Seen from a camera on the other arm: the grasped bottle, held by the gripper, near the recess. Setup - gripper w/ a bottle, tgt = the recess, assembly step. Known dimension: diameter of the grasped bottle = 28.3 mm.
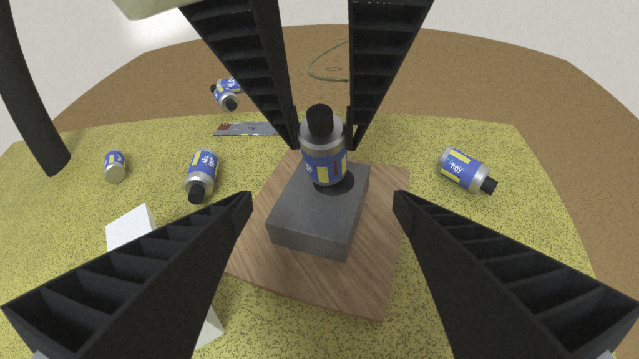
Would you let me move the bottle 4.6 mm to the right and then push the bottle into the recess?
Not yet. Swing the bottle's upper end 18.1 deg further from the camera, pivoting on its leading end. Then make that move, and guide it straight in.
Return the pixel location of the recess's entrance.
x=333, y=180
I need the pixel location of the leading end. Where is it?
x=326, y=169
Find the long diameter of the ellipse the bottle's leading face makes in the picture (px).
34 px
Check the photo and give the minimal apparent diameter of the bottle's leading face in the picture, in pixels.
29 px
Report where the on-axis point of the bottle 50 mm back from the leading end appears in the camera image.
x=320, y=123
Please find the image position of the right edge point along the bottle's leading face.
x=344, y=168
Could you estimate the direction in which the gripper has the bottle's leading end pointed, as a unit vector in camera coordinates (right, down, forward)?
[0.09, 0.47, 0.88]
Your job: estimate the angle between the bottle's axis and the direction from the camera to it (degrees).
30.3 deg
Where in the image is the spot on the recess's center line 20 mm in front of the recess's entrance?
x=332, y=159
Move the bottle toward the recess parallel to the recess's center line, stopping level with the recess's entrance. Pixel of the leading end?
x=327, y=180
